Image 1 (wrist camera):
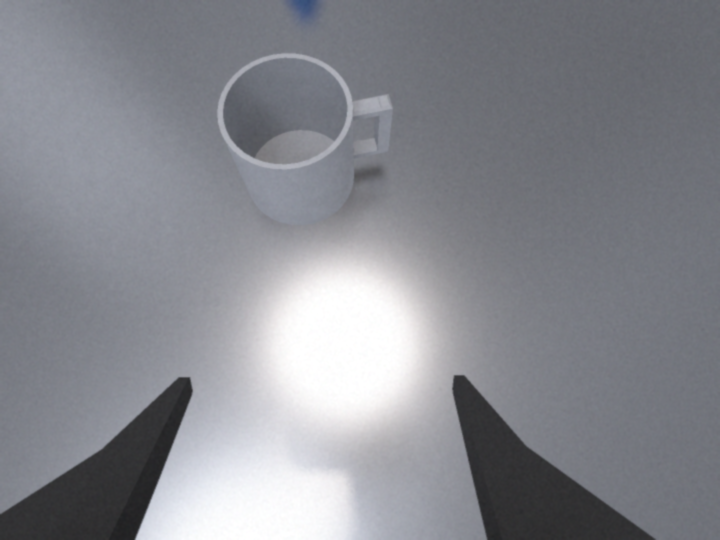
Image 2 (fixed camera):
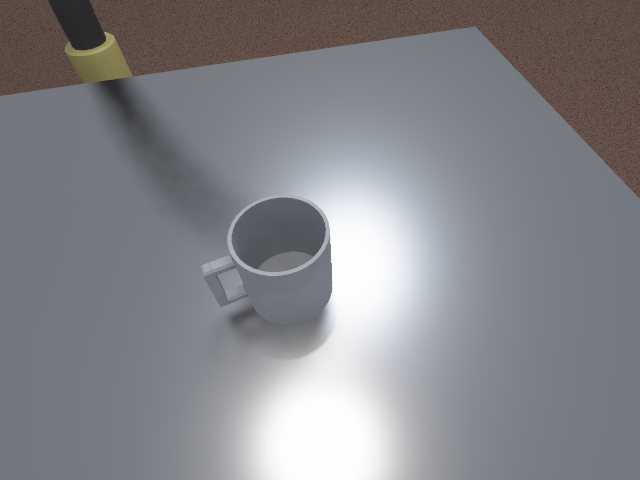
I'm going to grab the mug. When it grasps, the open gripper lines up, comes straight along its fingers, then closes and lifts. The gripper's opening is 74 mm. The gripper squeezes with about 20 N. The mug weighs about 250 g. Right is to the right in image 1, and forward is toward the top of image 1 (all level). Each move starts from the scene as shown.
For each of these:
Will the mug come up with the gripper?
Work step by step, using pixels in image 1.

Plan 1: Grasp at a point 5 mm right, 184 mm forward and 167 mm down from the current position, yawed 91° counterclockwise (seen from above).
Open fingertips: (349, 95) and (352, 185)
Their height above the table: 54 mm
Way in: clear.
The fingers overlap it by 34 mm from their tips.
Width at the pads: 11 mm
Once gripped, the pads press on it head-on.
Weight: about 250 g
Center of mass: (302, 149)
The pads can hold that.
Answer: Yes

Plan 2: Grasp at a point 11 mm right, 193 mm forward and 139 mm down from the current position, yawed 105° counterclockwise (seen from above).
Open fingertips: (345, 59) and (375, 151)
Their height above the table: 83 mm
Way in: clear.
Between the pads: nothing. They close 4 mm to the side of it.
Answer: No
